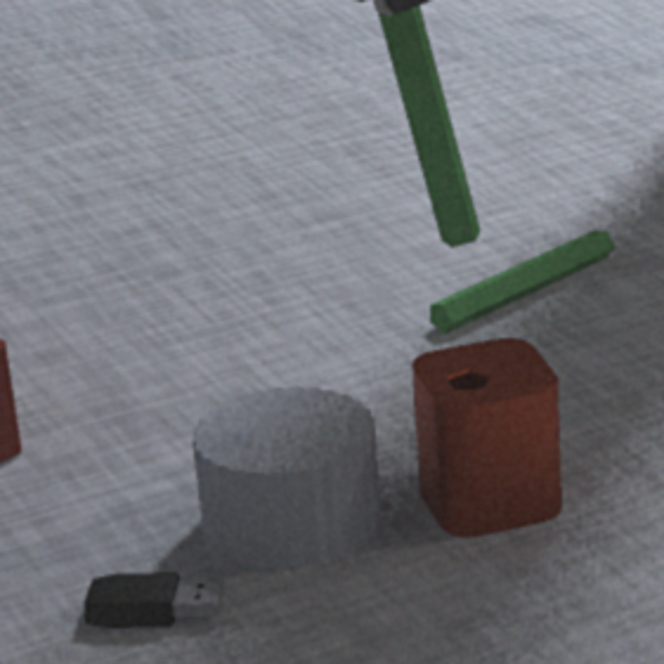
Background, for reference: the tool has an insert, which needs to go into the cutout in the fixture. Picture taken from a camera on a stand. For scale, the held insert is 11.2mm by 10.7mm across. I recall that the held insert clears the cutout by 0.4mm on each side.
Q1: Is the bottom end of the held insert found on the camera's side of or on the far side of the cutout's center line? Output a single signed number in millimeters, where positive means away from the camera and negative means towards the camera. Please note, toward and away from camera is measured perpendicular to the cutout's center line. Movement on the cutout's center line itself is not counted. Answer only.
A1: 0.2

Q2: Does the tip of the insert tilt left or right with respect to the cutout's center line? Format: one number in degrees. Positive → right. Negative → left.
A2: 11

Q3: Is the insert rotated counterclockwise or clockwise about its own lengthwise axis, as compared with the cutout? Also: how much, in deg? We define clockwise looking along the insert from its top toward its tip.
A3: Counterclockwise, 7°

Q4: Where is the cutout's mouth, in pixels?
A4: (468, 380)

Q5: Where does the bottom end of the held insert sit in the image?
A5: (461, 238)

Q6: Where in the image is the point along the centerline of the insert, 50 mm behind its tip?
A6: (416, 71)

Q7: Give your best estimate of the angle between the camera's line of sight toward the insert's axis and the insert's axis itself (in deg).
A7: 67°

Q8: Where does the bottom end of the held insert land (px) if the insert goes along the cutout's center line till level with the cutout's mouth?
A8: (469, 380)

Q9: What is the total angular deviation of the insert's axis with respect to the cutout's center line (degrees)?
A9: 11°
